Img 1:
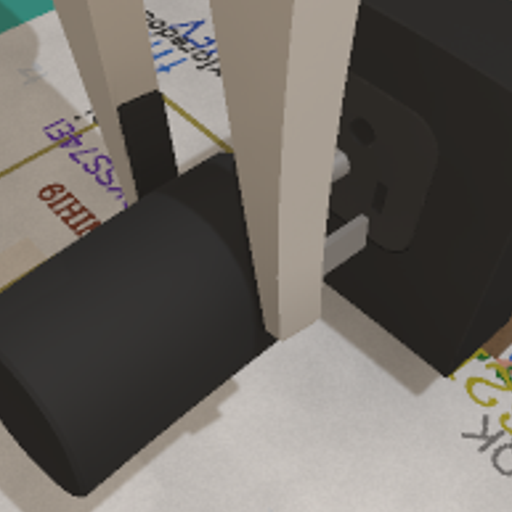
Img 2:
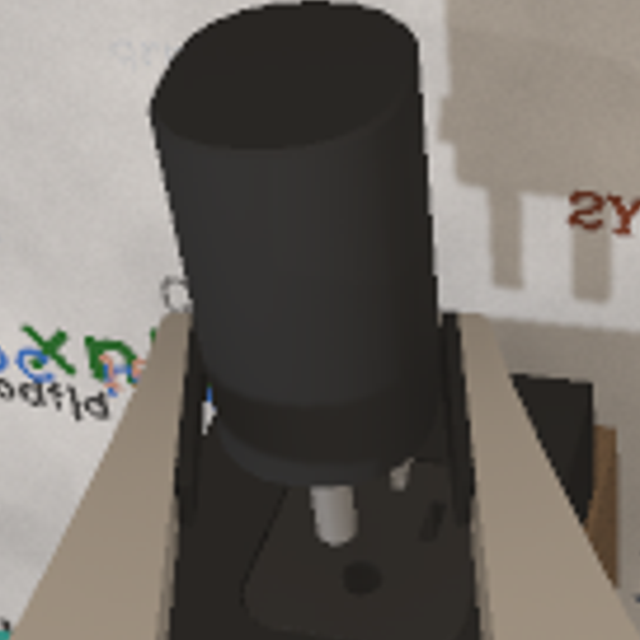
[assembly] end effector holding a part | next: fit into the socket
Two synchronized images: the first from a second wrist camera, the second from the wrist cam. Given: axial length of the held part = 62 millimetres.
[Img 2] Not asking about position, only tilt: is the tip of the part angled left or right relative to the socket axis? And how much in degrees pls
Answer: left, 1°
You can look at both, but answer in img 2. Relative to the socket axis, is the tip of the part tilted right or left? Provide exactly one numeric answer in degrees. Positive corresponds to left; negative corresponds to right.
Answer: 1
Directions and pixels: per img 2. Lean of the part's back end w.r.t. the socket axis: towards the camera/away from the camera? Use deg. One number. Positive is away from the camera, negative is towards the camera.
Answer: 0
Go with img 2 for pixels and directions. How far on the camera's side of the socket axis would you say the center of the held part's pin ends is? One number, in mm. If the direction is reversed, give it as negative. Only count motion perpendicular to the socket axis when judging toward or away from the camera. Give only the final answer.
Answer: -2
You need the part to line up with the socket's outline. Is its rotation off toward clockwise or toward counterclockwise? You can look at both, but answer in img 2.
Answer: It's off toward counterclockwise.
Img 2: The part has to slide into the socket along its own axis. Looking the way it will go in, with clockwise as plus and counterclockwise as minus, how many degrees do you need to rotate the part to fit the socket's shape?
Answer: +6°
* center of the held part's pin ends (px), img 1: [338, 188]
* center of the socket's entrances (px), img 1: [356, 157]
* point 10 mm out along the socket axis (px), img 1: [314, 183]
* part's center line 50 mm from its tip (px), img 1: [88, 360]
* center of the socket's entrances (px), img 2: [374, 542]
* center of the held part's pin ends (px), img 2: [347, 497]
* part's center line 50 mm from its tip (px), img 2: [299, 172]
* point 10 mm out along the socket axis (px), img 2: [366, 489]
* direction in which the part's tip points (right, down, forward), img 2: [0.11, 0.77, 0.63]
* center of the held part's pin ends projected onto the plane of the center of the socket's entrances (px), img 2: [354, 537]
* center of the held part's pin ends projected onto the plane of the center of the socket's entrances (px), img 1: [369, 168]
